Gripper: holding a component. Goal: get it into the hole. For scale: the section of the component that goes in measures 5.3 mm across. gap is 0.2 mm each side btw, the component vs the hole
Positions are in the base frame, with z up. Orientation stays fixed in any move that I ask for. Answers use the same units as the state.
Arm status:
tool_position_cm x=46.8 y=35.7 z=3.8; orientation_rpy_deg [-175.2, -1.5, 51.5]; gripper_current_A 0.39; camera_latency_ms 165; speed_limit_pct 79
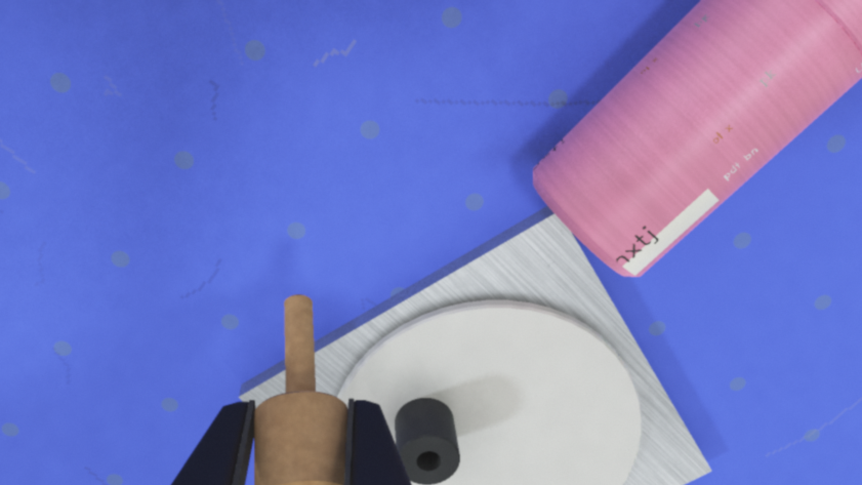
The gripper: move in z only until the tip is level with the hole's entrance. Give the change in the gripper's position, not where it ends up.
x=0.0 y=0.0 z=-1.3

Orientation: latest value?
[-175.2, -1.5, 51.5]
